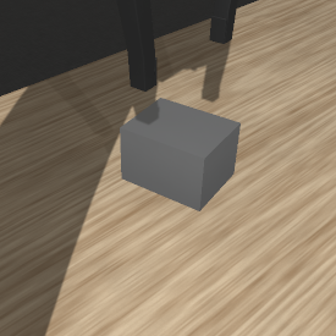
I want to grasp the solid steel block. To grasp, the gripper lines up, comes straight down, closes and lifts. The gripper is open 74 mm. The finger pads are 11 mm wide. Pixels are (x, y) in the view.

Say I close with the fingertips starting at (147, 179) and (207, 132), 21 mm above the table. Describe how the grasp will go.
It's held firmly, and lifts cleanly.
